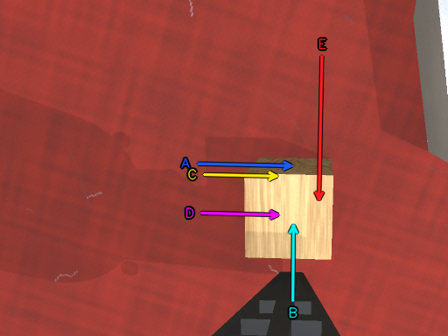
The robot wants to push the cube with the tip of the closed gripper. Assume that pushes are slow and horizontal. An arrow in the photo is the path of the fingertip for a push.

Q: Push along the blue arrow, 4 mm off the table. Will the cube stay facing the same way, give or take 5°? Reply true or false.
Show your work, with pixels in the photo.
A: The push goes from (198, 163) to (291, 165).
In the photo, it goes mostly right.
The center of mass is at (292, 203). Projected to the push's height, it's at (294, 196).
The push's line passes above the center of mass.
Pushing right, above the center of mass, turns it clockwise.
Answer: false
